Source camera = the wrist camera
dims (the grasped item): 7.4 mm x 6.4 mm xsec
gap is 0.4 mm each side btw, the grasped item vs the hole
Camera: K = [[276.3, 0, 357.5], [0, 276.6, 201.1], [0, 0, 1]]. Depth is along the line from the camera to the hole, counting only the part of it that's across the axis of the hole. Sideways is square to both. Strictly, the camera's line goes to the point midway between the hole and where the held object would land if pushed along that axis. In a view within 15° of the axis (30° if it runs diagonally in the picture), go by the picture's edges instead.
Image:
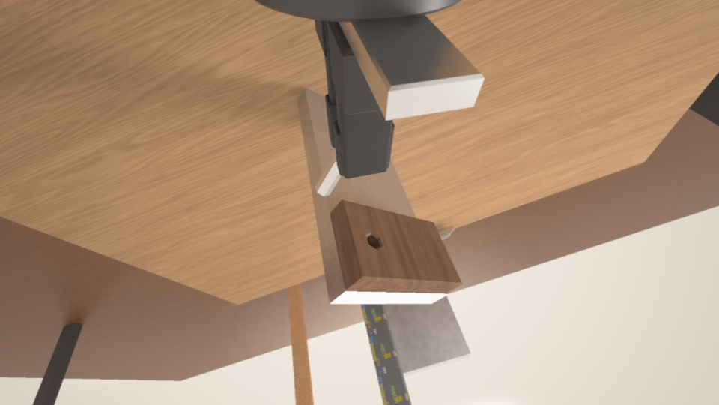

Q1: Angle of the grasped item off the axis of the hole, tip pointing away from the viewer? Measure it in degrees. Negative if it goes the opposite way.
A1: -7

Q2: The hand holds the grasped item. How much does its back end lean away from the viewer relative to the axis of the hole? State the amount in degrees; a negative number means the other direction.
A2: 7

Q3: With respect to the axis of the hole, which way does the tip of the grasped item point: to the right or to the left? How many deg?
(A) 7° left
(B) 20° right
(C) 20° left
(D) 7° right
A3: D

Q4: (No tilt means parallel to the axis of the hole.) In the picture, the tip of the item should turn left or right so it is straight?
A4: left
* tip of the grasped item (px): [321, 191]
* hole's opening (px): [374, 240]
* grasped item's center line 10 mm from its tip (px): [332, 174]
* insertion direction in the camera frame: [-0.55, 0.60, 0.58]
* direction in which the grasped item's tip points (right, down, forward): [-0.51, 0.72, 0.46]
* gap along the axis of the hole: 5 mm
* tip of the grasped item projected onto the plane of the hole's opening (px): [316, 198]
